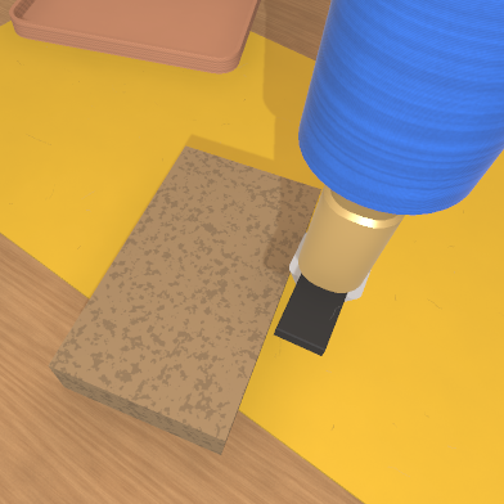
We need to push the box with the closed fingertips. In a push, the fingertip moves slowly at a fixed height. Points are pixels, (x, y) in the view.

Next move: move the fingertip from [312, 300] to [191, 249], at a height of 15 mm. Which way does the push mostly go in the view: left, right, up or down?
left

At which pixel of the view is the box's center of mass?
[201, 281]

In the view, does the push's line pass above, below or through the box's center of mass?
Above it

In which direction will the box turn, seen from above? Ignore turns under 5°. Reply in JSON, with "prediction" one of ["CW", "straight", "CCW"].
{"prediction": "CCW"}
